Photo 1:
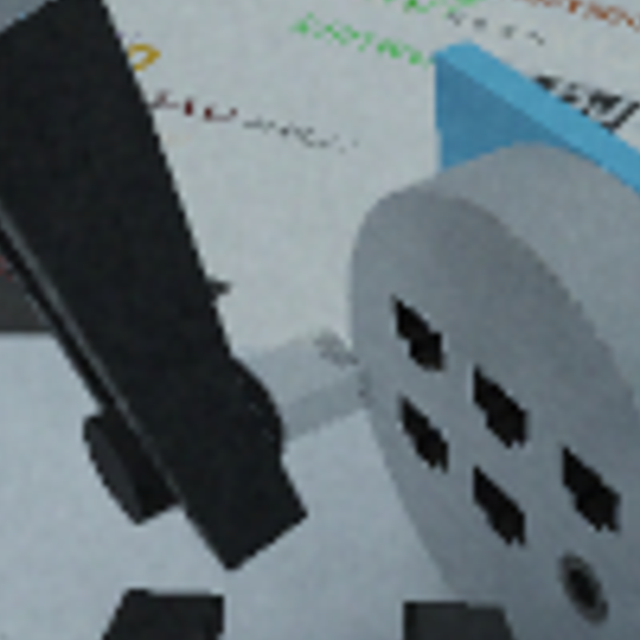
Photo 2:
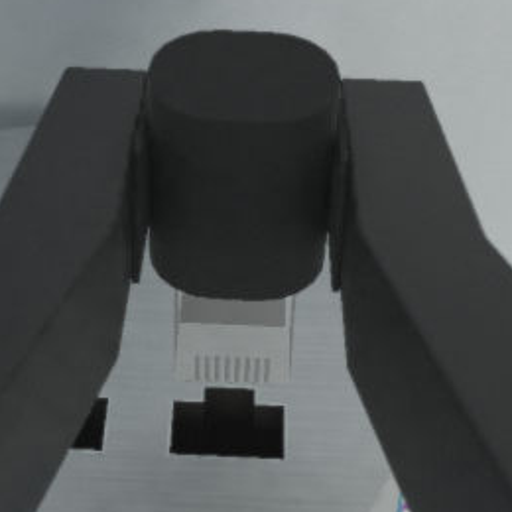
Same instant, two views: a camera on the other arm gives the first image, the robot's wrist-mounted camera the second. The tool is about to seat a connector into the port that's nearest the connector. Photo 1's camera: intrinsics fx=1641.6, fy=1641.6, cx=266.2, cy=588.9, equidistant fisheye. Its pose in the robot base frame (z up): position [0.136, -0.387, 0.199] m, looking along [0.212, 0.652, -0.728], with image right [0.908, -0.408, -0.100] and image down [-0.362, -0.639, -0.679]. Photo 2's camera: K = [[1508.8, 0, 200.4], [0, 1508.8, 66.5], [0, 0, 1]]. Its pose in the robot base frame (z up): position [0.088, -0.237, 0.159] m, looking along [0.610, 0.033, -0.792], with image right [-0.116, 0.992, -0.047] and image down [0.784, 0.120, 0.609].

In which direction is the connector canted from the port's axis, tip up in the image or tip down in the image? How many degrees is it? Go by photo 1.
0 degrees
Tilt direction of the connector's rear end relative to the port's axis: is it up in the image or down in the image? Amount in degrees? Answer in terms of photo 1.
0 degrees
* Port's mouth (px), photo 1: (419, 334)
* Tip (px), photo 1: (349, 363)
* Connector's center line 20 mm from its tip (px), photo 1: (223, 420)
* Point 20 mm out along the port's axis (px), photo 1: (297, 388)
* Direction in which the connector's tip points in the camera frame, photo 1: [0.86, -0.42, 0.28]
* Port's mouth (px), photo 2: (228, 429)
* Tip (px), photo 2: (232, 359)
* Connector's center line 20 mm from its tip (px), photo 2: (238, 216)
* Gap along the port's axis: 11 mm
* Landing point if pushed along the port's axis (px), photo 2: (229, 430)
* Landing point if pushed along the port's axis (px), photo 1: (418, 333)
